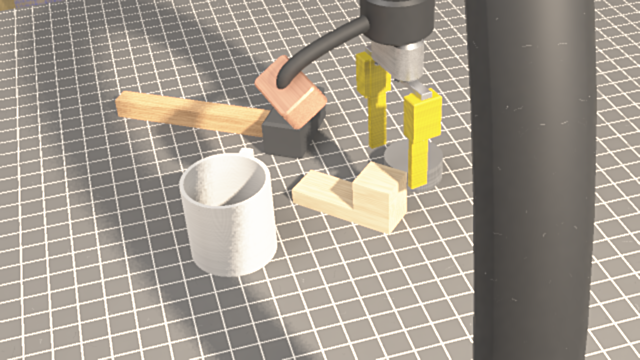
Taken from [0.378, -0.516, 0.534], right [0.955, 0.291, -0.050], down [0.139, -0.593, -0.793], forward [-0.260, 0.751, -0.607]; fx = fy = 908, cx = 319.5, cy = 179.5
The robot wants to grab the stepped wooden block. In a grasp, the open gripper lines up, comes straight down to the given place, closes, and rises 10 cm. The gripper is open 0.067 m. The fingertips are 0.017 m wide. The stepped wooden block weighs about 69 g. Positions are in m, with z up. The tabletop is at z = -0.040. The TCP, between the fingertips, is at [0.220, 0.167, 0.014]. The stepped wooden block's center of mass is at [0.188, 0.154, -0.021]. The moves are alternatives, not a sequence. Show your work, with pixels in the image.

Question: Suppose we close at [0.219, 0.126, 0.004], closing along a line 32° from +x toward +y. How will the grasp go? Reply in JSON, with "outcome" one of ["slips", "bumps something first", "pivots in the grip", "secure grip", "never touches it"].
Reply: Open fingertips: [351, 205] and [420, 190]
Their height above the table: 0.044 m
Way in: clear.
The fingers overlap it by 0.005 m from their tips.
They meet a corner or a slope.
That's too steep for friction to hold.
Answer: {"outcome": "slips"}

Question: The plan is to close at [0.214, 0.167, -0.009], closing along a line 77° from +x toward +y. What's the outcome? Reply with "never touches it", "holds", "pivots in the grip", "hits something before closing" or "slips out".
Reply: Open fingertips: [375, 202] and [406, 164]
Their height above the table: 0.031 m
Way in: a finger hits the stepped wooden block at [367, 185].
Answer: hits something before closing

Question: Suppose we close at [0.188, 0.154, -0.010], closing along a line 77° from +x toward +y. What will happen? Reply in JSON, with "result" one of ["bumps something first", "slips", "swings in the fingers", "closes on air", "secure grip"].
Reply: Open fingertips: [345, 208] and [377, 169]
Their height above the table: 0.030 m
Way in: clear.
The fingers overlap it by 0.020 m from their tips.
Width at the pads: 0.037 m
Once gripped, the pads press on it head-on.
Weight: about 69 g
Center of mass: [361, 197], 0.003 m horizontally from the middle of where it's gripped
The pads can hold that.
Answer: {"result": "secure grip"}

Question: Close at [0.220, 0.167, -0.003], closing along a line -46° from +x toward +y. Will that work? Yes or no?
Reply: Open fingertips: [379, 160] and [415, 197]
Their height above the table: 0.037 m
Way in: clear.
The fingers overlap it by 0.012 m from their tips.
They meet a corner or a slope.
That's too steep for friction to hold.
Answer: No

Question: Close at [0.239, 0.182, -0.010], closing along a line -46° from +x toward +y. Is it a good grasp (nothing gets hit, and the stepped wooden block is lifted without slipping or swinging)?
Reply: Open fingertips: [401, 160] and [437, 196]
Their height above the table: 0.030 m
Way in: clear.
Between the pads: nothing. They close 0.010 m to the side of it.
Answer: No.
